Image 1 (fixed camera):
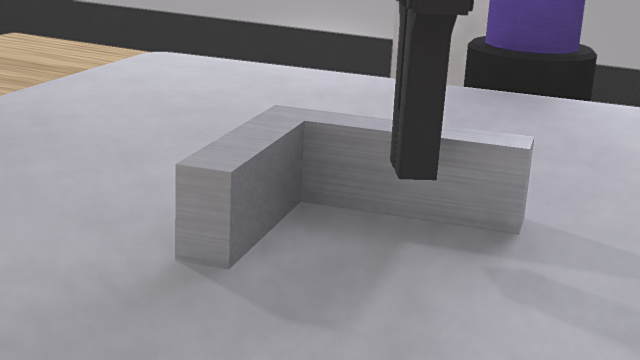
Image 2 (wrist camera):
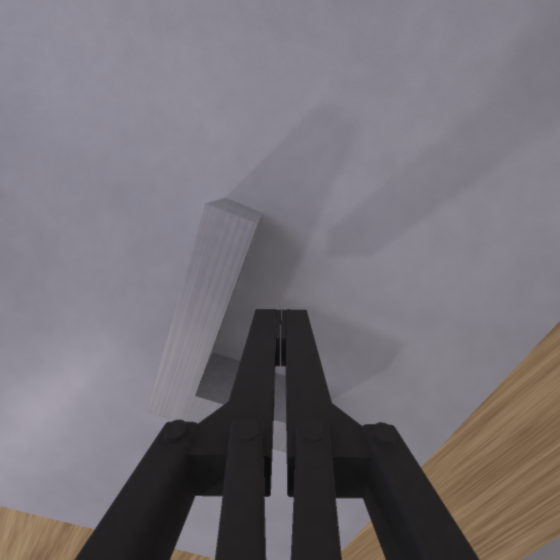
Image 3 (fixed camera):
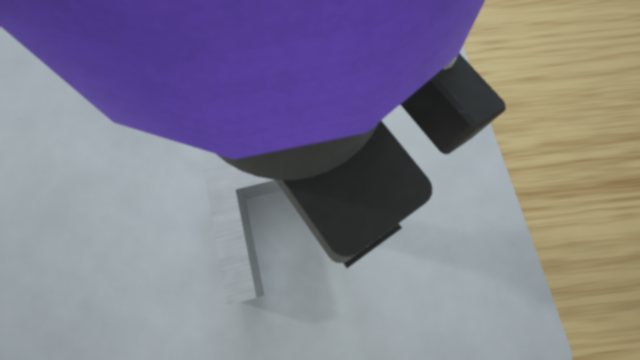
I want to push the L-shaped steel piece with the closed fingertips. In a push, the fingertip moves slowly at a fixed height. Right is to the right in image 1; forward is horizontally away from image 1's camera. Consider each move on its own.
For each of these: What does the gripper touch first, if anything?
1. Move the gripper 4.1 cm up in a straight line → Nothing
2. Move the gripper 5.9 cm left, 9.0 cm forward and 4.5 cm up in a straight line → Nothing
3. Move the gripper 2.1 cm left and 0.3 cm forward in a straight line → Nothing
